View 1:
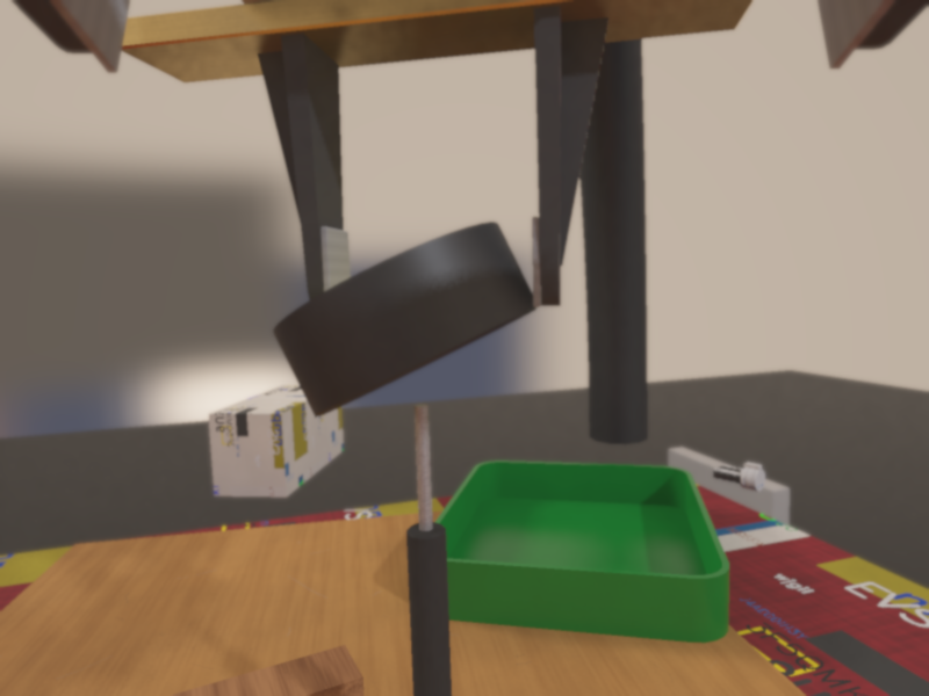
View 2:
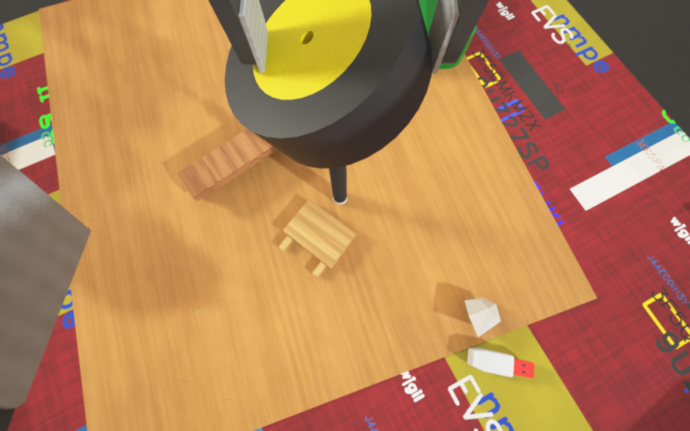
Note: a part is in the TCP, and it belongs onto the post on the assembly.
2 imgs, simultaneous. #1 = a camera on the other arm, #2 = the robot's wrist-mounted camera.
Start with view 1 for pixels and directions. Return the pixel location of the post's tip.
(421, 405)
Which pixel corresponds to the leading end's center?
(429, 362)
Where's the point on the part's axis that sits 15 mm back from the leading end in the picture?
(397, 298)
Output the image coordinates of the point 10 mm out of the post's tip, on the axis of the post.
(419, 361)
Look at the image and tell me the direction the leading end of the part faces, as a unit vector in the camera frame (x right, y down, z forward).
[0.44, 0.90, 0.02]
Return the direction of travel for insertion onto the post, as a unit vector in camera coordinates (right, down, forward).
[0.03, 0.99, 0.10]
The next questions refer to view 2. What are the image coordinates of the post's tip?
(331, 89)
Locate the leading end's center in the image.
(342, 85)
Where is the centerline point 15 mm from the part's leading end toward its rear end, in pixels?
(316, 50)
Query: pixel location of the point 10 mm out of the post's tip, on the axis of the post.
(329, 68)
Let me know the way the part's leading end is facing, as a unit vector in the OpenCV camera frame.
[0.43, 0.24, 0.87]
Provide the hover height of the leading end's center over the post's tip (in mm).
11 mm
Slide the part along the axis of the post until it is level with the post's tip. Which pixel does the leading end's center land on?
(342, 107)
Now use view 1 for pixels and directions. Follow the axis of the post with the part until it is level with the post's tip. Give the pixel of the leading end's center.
(430, 411)
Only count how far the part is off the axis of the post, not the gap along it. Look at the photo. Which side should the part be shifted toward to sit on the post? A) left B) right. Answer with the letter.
A
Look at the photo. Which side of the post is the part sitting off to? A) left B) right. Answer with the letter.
B
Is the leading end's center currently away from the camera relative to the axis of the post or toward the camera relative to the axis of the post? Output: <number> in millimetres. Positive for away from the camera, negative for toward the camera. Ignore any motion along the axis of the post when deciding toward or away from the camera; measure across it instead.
-7
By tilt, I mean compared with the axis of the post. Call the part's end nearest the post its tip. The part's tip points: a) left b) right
b
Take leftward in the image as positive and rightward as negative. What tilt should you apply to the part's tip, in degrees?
24°
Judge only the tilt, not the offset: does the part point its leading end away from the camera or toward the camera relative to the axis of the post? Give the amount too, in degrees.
toward, 6 degrees
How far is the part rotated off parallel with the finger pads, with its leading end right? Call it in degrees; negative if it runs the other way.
25
